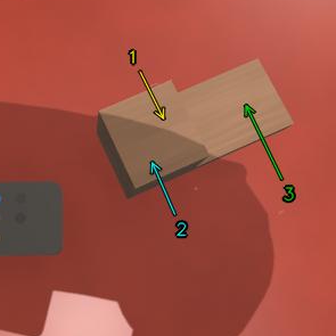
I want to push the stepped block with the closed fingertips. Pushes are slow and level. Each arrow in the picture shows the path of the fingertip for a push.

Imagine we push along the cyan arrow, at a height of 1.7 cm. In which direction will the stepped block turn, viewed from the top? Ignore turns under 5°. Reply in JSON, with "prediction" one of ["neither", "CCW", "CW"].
{"prediction": "CW"}
